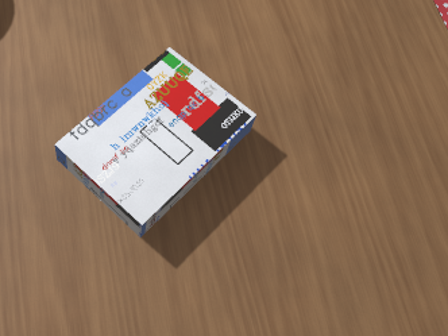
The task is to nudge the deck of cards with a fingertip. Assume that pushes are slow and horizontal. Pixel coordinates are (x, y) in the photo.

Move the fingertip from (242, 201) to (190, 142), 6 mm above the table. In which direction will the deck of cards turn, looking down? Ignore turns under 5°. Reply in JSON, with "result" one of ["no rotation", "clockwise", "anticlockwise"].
{"result": "anticlockwise"}
